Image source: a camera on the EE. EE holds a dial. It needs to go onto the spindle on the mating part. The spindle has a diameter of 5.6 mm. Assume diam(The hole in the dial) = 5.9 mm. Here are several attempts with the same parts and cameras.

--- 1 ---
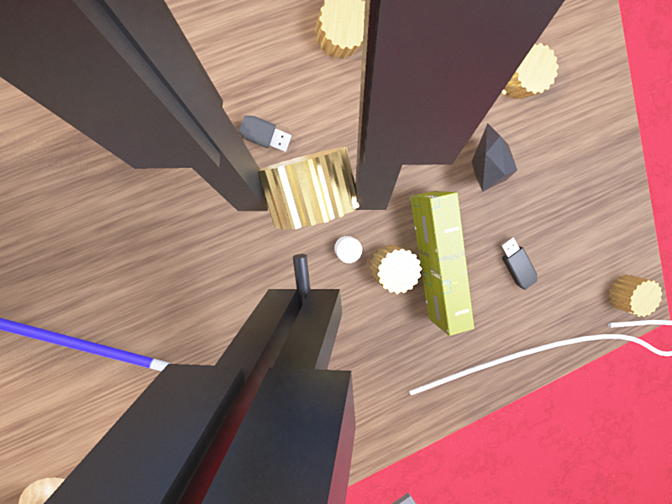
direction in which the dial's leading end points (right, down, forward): [0.24, 0.92, 0.31]

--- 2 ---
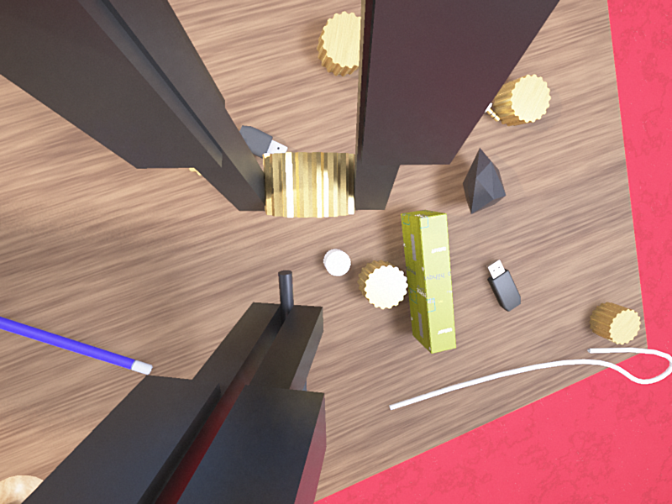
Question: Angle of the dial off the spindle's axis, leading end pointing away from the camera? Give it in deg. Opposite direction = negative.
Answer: -5
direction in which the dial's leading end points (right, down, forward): [0.01, 0.98, 0.21]

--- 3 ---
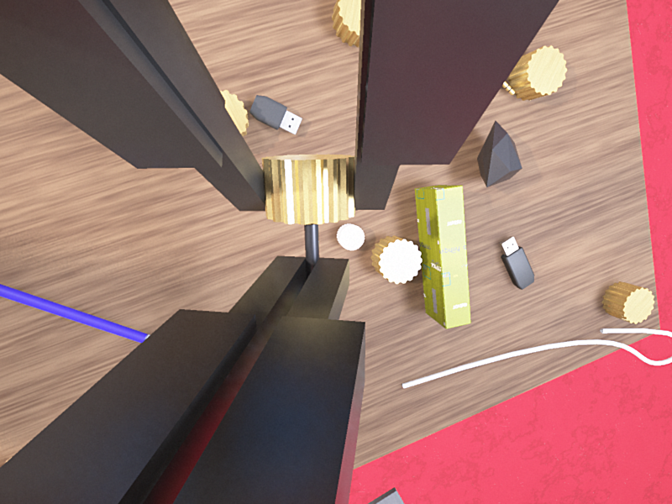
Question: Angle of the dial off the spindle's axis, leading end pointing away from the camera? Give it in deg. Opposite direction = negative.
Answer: 0
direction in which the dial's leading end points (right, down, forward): [0.02, 0.95, 0.30]

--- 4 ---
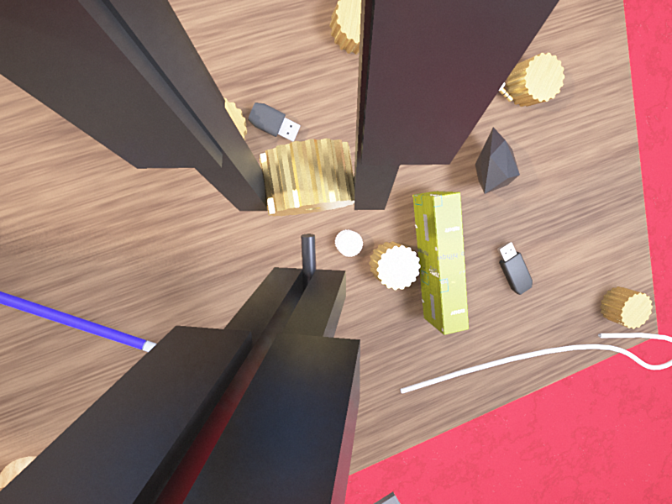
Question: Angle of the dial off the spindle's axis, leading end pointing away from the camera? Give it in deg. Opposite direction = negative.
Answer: -16
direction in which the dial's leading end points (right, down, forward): [0.15, 0.99, 0.03]

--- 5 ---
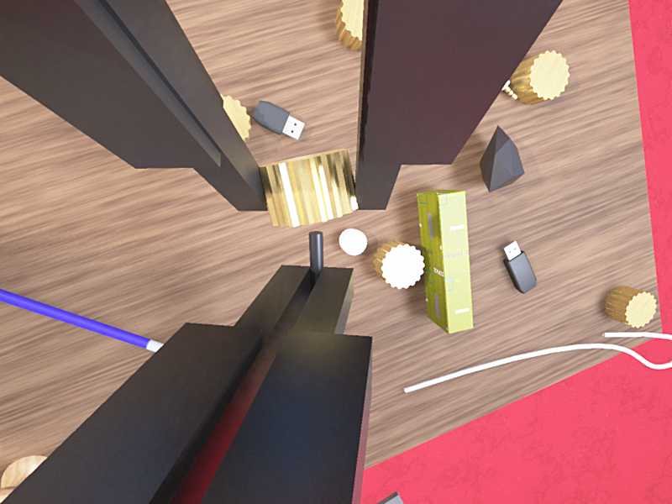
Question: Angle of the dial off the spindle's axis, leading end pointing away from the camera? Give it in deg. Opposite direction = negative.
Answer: -1
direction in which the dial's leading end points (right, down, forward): [0.19, 0.94, 0.29]

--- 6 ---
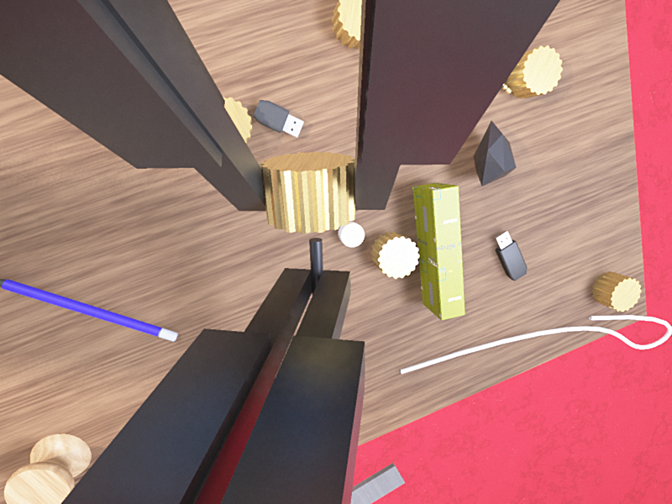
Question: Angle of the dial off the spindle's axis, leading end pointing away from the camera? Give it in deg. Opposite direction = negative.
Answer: 4
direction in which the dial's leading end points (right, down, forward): [0.03, 0.90, 0.43]

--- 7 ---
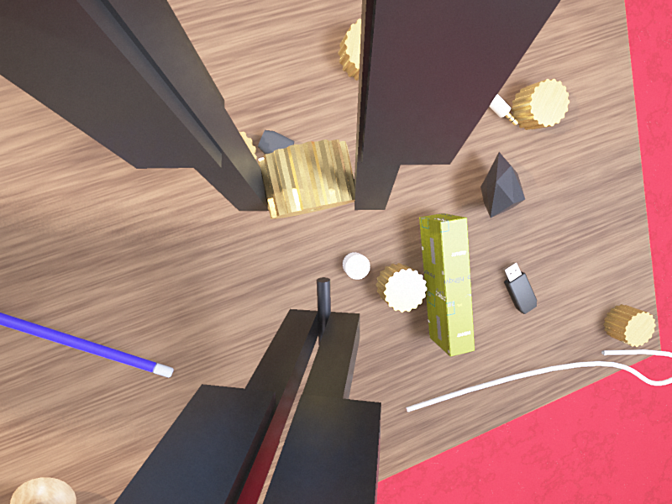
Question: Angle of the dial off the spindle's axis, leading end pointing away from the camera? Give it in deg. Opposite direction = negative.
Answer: -14
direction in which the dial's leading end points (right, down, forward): [0.21, 0.97, 0.07]

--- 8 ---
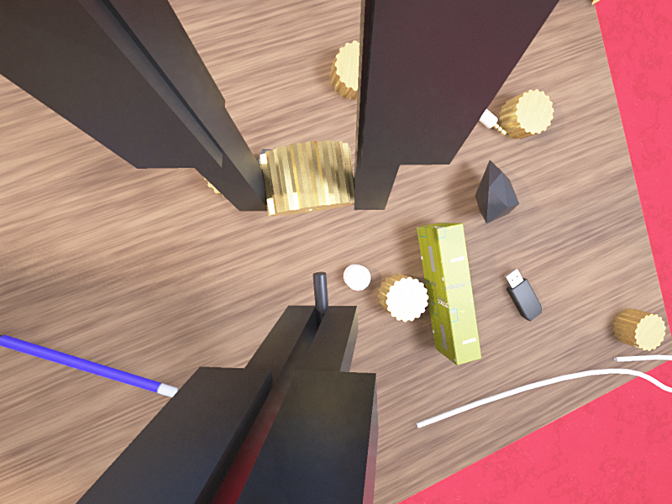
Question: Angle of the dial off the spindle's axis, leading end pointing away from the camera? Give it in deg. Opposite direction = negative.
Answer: -9
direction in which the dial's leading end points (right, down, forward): [0.15, 0.99, 0.06]
